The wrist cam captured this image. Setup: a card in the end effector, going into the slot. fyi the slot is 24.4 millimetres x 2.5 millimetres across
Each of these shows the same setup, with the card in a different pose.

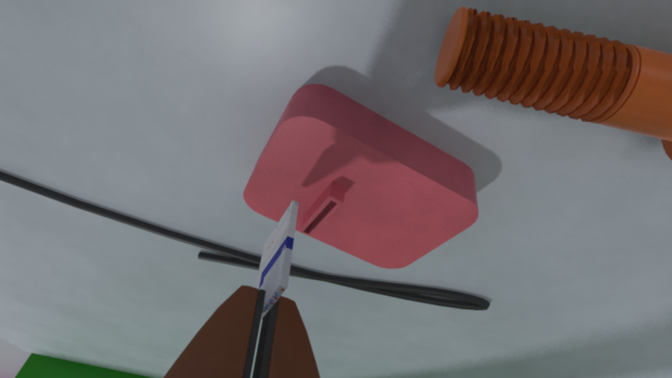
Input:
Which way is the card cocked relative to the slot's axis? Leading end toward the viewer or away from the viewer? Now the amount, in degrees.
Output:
10 degrees away

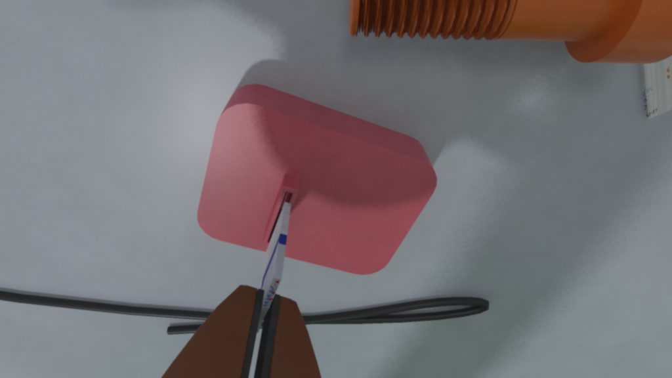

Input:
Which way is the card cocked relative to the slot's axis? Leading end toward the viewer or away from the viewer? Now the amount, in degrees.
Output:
0 degrees

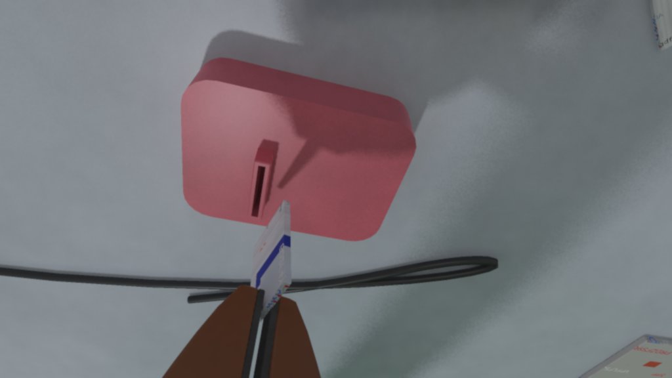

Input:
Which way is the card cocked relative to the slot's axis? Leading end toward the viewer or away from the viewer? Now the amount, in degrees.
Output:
3 degrees away

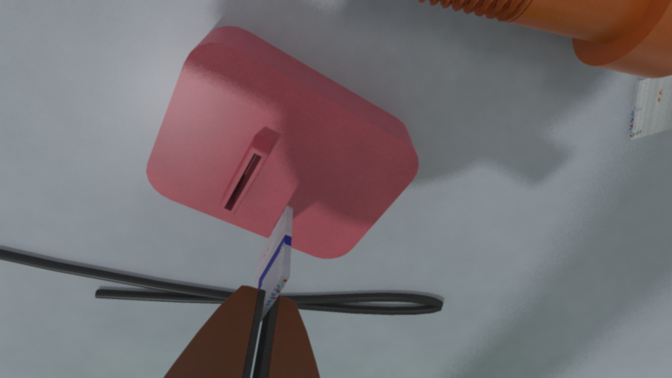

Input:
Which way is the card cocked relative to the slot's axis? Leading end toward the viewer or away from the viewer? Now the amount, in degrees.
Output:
6 degrees away

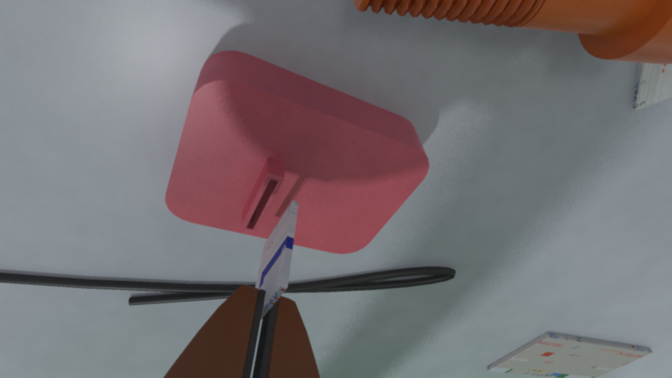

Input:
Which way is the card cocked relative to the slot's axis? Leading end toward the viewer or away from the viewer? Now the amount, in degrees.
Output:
3 degrees away
